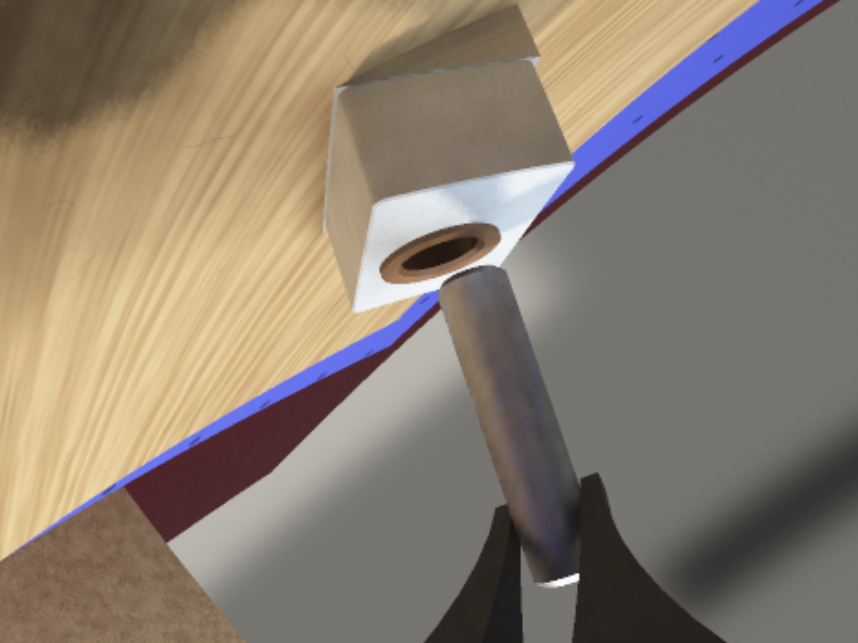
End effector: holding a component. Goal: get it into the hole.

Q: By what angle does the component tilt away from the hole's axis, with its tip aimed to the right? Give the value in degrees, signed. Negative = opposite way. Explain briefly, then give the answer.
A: Tip at [469, 276]
50 mm back along its center line: [530, 456]
If it were straight, that would be at [533, 455]
The difference has a component of 3.5 px to the left
At about 3.9 px/mm, that's 3.5 / 3.9 = 0.9 mm
Its tail end leans asin(0.9 / 50) = 1° that way, so its tip points to the right
So: 1

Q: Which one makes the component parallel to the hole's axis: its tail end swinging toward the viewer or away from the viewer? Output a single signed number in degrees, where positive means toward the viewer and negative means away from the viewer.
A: 0
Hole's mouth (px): [441, 257]
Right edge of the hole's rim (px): [479, 244]
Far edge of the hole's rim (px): [445, 268]

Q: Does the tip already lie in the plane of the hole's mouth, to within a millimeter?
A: No
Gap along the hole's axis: 8.3 mm
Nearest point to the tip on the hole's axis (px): [451, 285]
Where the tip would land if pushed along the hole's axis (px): [459, 249]
